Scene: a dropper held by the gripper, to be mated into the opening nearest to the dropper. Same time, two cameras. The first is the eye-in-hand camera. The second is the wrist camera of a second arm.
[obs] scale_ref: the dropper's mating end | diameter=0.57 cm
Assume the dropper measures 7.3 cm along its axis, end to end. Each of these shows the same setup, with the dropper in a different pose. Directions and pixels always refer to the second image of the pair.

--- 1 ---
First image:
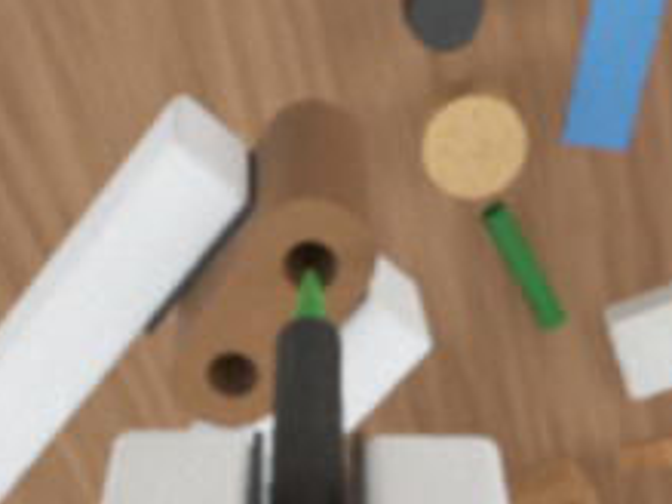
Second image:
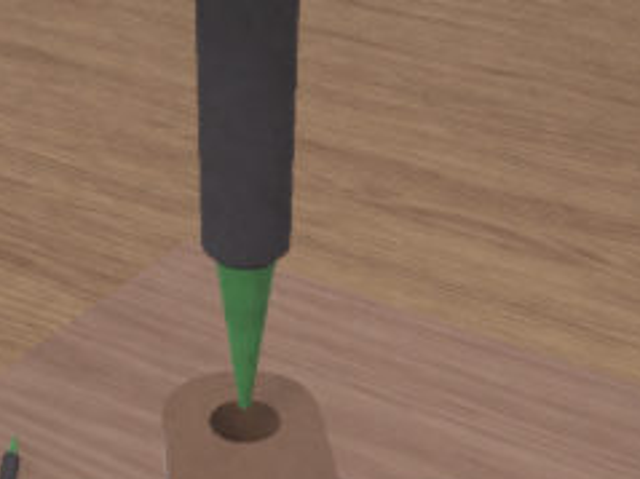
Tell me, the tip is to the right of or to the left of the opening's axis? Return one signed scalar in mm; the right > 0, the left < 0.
0.0

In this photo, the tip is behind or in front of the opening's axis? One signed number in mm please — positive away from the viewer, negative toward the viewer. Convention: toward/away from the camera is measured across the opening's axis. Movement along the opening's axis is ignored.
0.0

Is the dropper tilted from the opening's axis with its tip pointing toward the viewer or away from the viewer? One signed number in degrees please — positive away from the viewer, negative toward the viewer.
0

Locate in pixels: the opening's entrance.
(244, 420)

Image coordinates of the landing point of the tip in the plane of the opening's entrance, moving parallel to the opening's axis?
(244, 420)

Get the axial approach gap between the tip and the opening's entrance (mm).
1.9 mm

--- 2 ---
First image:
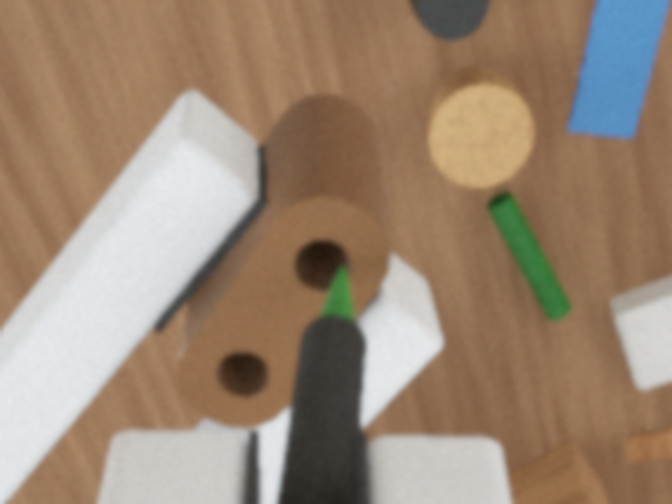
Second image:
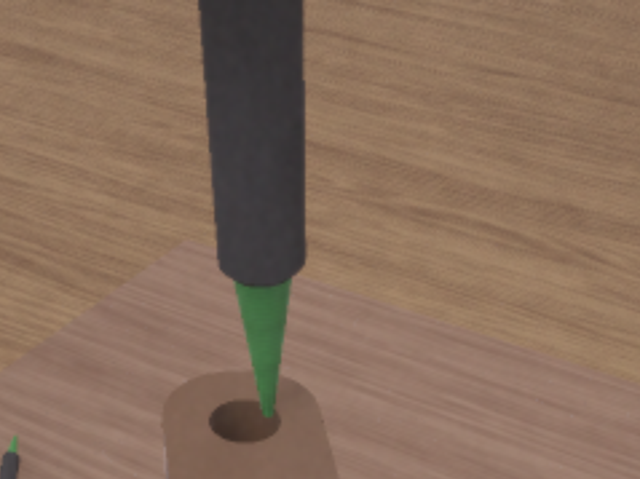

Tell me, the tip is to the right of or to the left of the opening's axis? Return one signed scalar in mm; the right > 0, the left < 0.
2.4

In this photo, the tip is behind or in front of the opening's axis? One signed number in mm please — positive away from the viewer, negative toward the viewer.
1.1

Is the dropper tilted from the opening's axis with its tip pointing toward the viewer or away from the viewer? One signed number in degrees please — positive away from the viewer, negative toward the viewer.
2

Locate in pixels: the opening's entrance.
(244, 420)

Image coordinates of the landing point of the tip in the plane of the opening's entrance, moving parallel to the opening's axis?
(268, 414)

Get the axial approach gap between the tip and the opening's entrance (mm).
0.2 mm

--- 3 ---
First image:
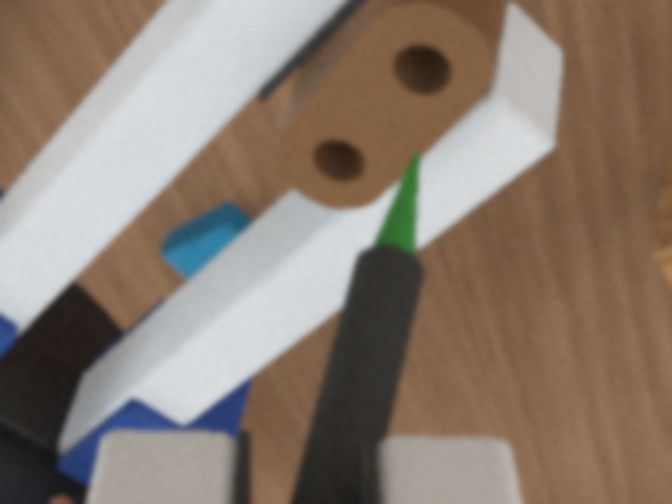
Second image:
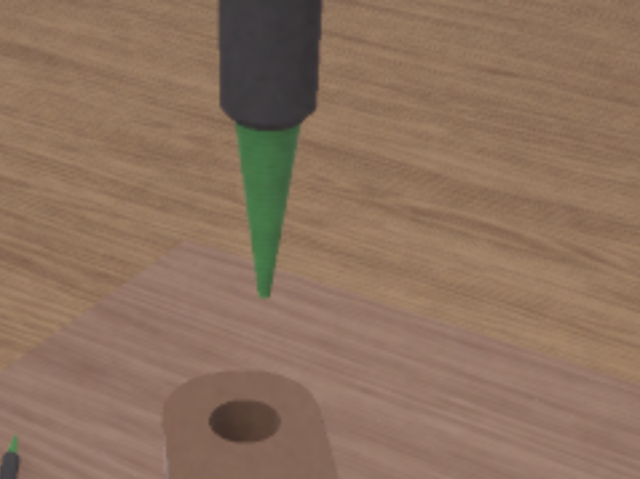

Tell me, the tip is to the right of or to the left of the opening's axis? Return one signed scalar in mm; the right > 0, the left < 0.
1.8

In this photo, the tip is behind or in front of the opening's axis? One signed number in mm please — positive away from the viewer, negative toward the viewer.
0.8

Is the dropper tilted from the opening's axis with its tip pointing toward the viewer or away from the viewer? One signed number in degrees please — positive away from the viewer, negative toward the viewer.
0

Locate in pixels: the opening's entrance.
(244, 420)

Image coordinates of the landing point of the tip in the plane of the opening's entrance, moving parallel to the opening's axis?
(261, 416)

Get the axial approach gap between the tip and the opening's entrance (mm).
13.9 mm

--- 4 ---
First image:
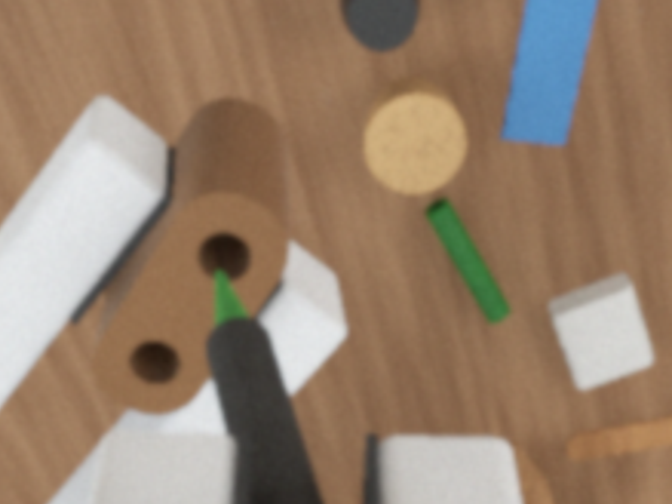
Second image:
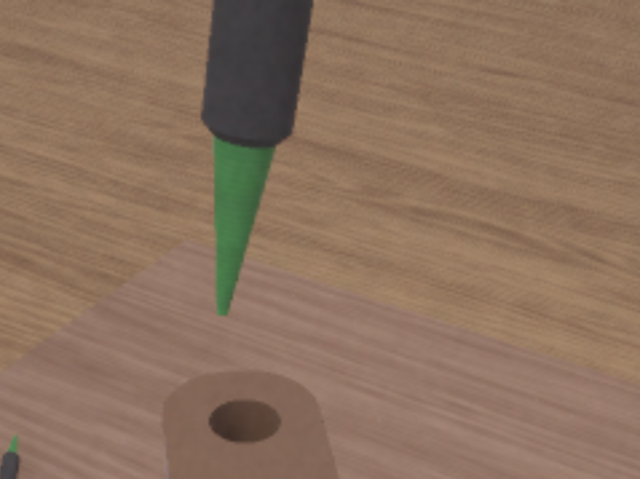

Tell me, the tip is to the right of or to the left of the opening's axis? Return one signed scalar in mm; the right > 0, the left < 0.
-2.2

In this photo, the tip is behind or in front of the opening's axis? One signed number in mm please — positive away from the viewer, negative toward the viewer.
2.3

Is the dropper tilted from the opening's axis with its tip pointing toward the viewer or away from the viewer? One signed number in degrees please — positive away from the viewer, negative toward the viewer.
-6

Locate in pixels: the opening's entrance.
(244, 420)

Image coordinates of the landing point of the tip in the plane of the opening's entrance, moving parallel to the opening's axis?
(223, 407)

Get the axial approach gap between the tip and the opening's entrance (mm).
11.0 mm
